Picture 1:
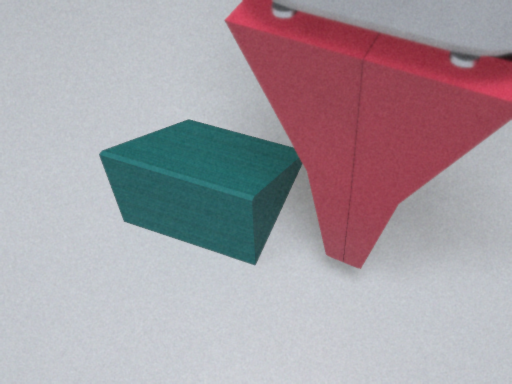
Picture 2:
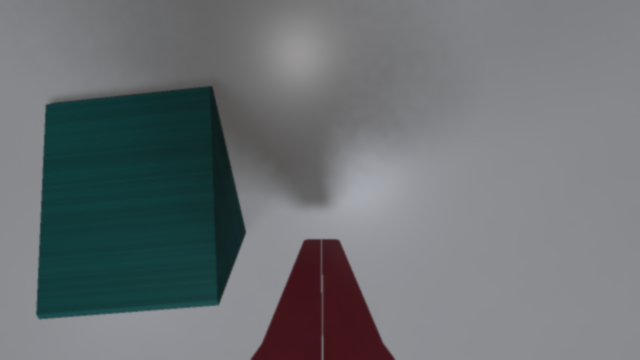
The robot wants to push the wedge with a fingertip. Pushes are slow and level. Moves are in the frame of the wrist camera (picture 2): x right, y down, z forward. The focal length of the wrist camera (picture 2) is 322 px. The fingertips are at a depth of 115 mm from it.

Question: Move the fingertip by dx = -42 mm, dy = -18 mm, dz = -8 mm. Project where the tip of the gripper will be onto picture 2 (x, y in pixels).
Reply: (196, 195)

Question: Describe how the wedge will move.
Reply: It slides, and turns counterclockwise by about 10° (seen from above).
